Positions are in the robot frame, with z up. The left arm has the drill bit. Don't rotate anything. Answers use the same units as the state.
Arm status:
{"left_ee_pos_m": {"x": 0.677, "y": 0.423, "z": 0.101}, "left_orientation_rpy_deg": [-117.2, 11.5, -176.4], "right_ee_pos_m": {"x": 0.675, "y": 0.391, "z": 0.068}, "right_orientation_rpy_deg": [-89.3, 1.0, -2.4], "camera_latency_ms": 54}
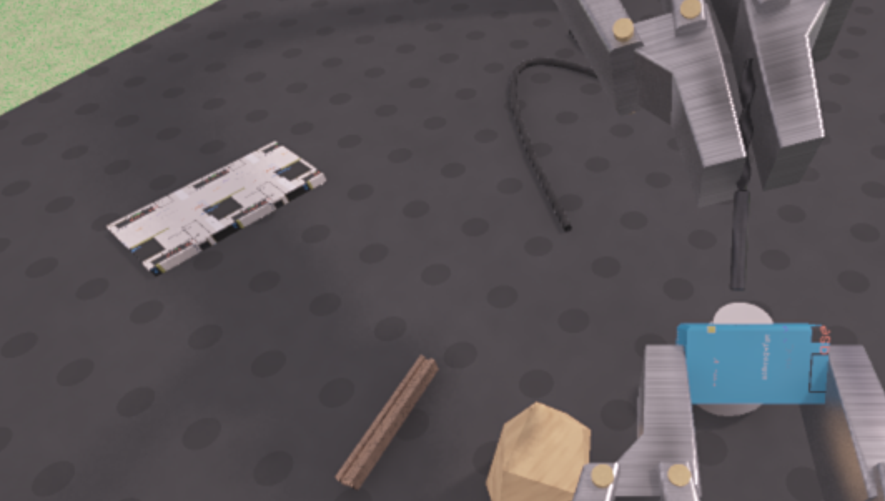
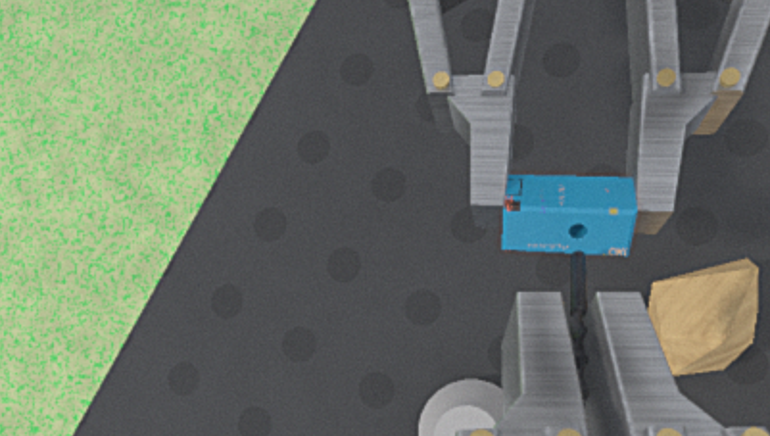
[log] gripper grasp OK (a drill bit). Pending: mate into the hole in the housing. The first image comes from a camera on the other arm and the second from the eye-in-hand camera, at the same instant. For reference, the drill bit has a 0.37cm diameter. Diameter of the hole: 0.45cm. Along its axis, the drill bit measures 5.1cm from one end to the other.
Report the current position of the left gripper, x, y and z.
{"x": 0.677, "y": 0.423, "z": 0.101}
